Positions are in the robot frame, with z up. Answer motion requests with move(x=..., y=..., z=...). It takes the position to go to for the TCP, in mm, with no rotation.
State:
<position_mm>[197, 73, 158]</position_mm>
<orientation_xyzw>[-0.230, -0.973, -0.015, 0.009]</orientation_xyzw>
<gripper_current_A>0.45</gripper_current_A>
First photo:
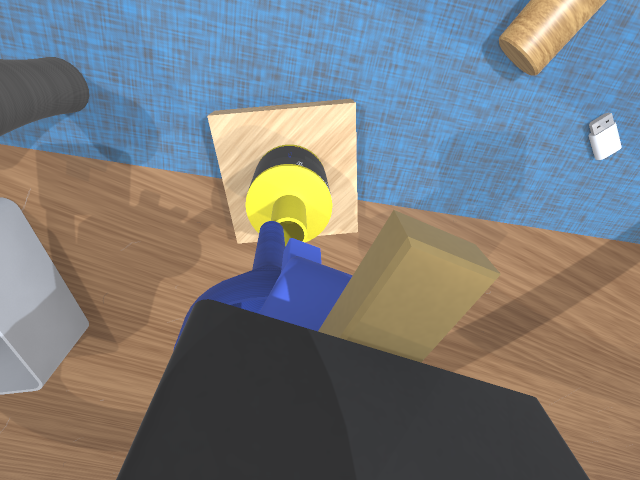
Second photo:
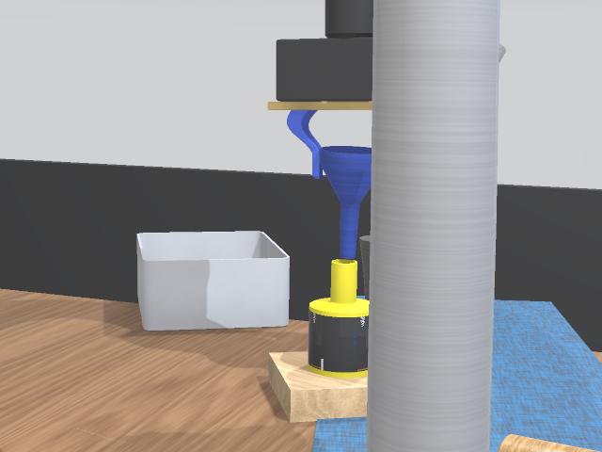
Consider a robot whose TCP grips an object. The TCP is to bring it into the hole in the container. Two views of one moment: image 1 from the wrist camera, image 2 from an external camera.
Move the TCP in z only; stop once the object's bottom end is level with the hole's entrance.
move(x=197, y=73, z=156)
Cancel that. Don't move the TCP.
move(x=197, y=73, z=158)
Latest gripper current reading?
0.45 A
